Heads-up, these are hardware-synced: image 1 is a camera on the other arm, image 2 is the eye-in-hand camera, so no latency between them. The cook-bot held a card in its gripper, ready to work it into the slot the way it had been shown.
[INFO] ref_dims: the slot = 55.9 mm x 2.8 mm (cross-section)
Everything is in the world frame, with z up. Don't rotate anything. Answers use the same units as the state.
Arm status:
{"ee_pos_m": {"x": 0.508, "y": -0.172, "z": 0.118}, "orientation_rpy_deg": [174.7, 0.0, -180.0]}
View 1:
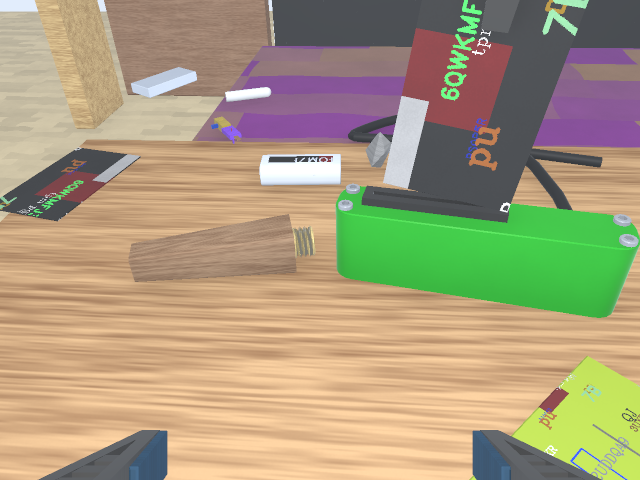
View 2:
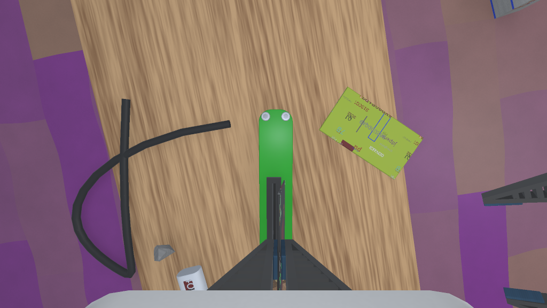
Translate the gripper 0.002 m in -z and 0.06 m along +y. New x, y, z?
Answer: {"x": 0.508, "y": -0.112, "z": 0.116}

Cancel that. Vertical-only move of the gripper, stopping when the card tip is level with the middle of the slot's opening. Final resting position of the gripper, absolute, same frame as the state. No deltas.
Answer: {"x": 0.508, "y": -0.172, "z": 0.111}
